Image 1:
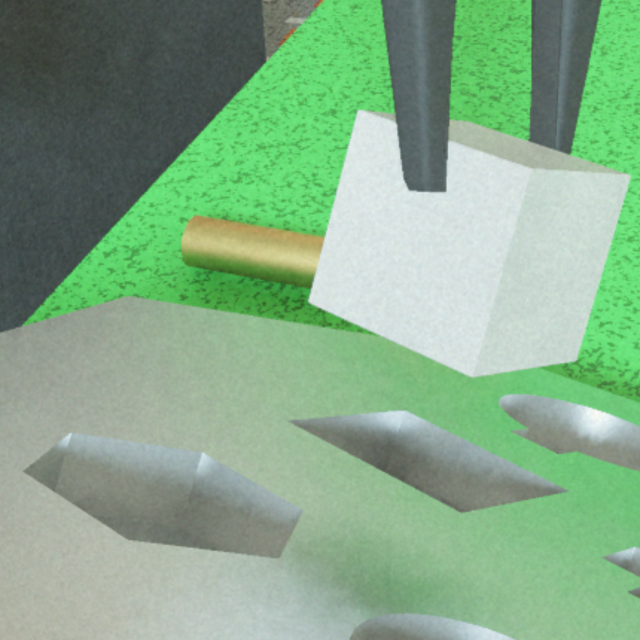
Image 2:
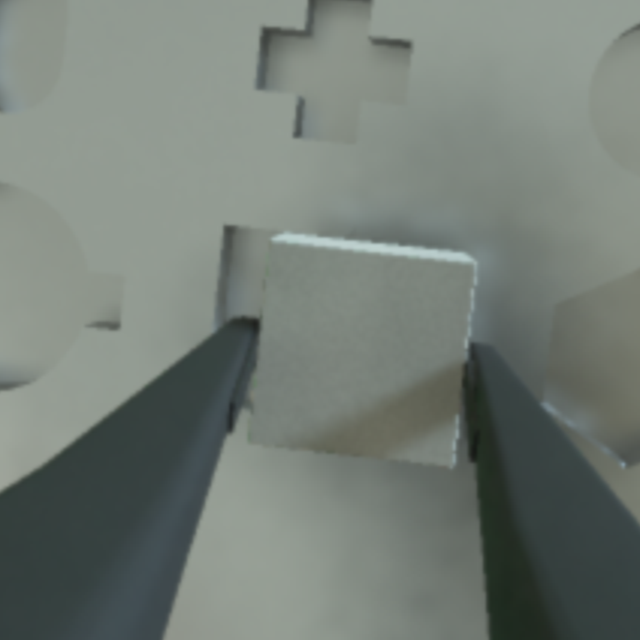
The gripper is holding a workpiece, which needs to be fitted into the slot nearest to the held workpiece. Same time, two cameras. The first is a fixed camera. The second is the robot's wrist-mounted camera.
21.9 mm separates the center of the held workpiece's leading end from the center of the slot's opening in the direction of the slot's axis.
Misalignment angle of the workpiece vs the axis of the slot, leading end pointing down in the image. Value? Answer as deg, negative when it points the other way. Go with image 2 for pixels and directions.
0

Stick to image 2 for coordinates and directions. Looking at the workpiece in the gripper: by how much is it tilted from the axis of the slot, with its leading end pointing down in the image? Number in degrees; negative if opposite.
0

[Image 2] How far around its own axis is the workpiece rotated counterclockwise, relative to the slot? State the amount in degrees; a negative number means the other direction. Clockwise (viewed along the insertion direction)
0

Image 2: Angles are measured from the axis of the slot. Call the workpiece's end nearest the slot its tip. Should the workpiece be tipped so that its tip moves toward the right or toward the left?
Its tip should move toward the right.

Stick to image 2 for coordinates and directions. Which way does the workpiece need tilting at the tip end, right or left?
Right

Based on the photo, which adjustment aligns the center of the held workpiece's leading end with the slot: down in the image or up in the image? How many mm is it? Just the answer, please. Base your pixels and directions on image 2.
Down, 1 mm

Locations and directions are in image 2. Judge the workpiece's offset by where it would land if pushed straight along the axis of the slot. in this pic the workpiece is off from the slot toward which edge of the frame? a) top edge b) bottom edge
a

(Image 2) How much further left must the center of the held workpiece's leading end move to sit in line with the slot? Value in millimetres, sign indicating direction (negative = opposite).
+13

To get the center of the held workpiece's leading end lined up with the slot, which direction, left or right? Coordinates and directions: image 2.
Left

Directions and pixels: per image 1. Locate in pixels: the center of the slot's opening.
[430, 456]

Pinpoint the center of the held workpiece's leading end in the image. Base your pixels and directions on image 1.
[443, 332]

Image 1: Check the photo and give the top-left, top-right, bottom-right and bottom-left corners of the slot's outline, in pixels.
[285, 420], [404, 410], [570, 491], [461, 513]

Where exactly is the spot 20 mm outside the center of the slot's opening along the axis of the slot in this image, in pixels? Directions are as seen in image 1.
[467, 337]

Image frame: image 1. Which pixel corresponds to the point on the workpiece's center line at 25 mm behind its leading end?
[489, 170]

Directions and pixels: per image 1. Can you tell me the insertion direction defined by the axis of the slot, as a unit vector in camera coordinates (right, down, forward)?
[-0.28, 0.95, 0.13]

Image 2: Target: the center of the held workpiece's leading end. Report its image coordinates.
[363, 331]

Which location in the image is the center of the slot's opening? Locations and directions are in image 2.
[304, 325]

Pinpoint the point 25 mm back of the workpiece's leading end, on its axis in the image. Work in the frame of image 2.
[361, 350]

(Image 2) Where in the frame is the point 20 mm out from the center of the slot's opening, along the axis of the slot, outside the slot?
[289, 337]

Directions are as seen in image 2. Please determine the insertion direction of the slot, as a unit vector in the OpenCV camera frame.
[0.10, -0.04, 0.99]

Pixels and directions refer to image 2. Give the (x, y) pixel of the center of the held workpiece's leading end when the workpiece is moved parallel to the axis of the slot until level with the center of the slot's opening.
[372, 318]

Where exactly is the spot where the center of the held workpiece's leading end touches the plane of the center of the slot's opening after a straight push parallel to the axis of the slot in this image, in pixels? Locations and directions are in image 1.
[401, 469]

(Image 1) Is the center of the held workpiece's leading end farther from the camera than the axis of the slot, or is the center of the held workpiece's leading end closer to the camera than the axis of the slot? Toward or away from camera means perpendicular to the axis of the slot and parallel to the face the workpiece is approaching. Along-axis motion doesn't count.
Closer

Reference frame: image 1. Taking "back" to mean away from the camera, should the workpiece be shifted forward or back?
back
